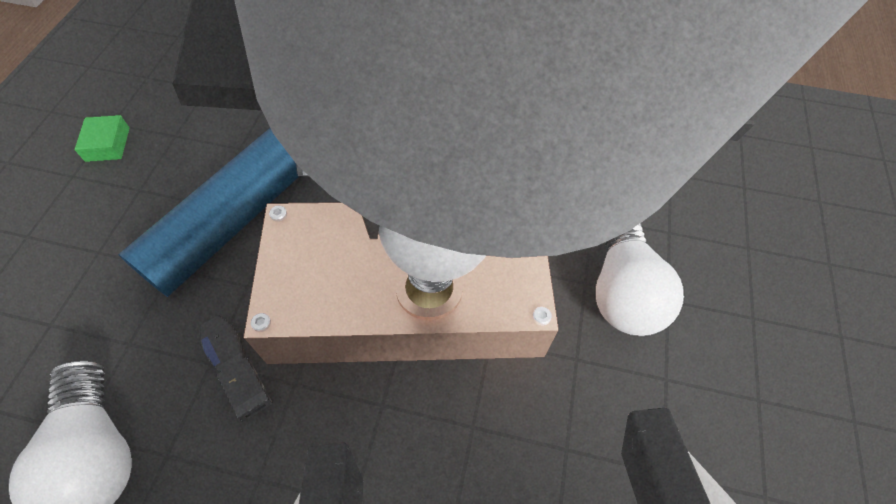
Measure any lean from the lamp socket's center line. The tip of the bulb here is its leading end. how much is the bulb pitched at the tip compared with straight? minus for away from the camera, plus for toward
-6°
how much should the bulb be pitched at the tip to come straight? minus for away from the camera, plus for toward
+6°
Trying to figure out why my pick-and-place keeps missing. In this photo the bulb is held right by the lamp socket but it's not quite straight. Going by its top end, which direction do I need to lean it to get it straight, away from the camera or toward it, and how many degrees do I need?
Away from the camera, 6°
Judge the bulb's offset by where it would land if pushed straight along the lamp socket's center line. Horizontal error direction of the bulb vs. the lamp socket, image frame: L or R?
R
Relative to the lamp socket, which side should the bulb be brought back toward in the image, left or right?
Left
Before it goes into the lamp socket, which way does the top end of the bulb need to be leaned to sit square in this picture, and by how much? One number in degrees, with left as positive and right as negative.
3°
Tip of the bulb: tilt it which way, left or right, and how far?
3° to the right
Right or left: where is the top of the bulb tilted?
right
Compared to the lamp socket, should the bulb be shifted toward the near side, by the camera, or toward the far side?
Toward the far side, 2 mm.
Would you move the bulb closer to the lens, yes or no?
No
